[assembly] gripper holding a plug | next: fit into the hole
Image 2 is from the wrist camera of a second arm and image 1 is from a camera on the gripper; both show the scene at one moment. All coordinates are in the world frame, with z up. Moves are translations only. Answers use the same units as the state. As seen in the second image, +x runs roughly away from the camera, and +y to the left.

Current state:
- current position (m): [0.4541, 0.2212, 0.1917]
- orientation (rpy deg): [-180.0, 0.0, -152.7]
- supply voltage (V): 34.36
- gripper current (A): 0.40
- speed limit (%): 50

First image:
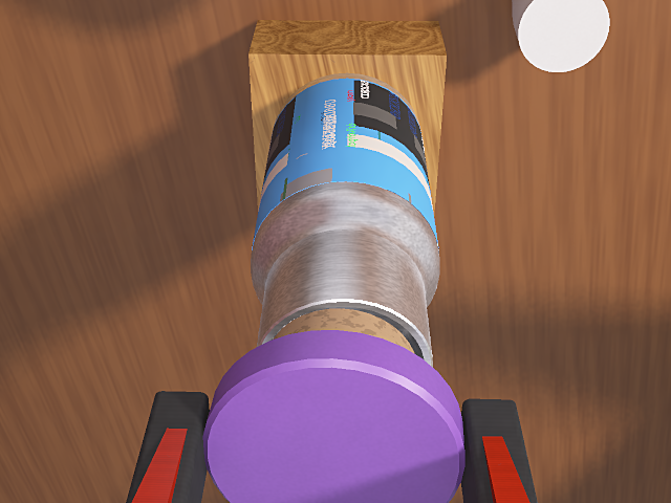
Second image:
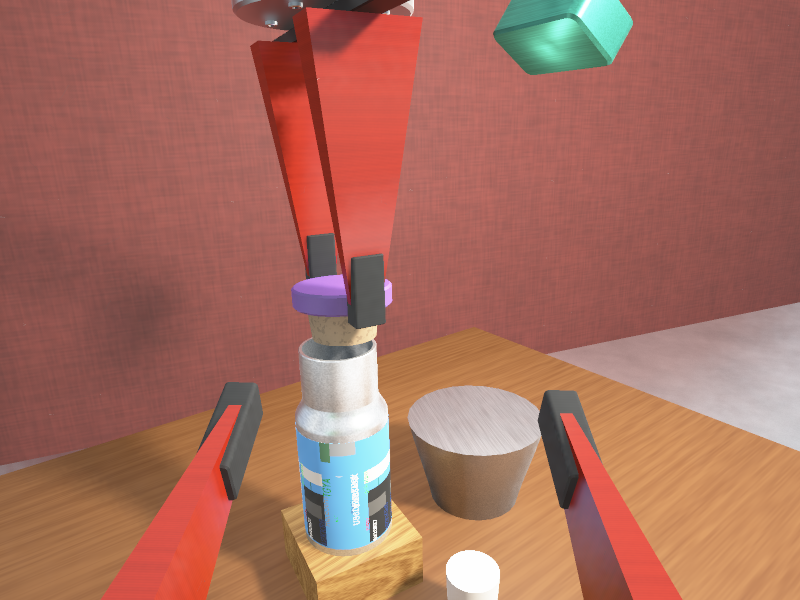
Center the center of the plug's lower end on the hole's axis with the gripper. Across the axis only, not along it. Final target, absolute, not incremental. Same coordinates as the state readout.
[0.4518, 0.2246, 0.1917]
